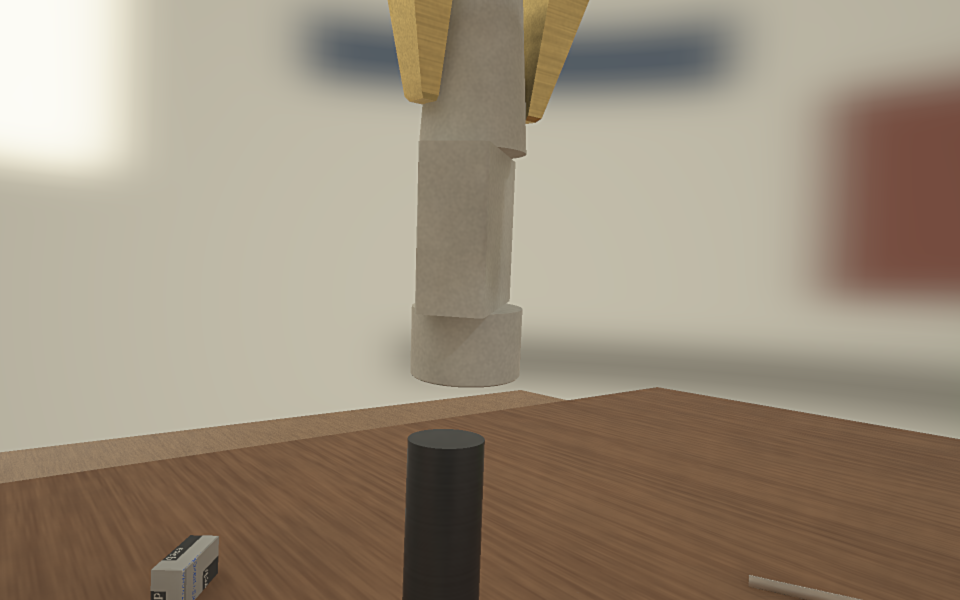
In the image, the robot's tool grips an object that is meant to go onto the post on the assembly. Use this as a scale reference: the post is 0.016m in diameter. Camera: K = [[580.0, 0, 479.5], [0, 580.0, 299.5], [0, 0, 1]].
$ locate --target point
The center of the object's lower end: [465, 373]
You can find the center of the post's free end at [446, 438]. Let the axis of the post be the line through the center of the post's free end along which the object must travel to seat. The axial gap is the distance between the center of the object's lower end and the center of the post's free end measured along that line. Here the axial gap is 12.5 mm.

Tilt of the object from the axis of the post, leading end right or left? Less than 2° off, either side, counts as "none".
none
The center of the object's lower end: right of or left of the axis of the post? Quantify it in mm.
right, 3.5 mm
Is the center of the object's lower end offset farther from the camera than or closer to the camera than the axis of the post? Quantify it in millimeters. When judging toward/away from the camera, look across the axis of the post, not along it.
farther, 7.6 mm
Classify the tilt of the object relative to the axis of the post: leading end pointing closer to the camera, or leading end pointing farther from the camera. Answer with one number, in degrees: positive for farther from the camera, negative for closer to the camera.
5.6
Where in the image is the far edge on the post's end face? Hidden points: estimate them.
[447, 428]
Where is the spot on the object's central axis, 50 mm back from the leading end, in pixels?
[472, 141]
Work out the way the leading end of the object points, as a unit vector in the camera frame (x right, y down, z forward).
[-0.04, 0.99, 0.12]
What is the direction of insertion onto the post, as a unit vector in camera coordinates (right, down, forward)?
[-0.04, 1.00, 0.02]
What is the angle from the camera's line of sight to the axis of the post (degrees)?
75.4°
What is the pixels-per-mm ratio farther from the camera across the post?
1.2
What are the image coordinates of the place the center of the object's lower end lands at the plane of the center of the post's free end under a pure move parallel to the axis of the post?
[463, 429]
